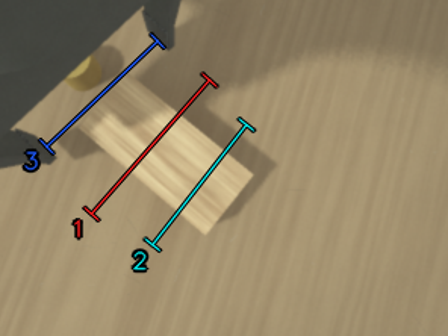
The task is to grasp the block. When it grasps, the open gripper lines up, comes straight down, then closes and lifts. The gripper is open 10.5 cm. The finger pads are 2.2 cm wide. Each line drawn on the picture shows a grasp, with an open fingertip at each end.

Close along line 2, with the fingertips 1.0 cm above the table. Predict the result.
It's held firmly, and lifts cleanly.
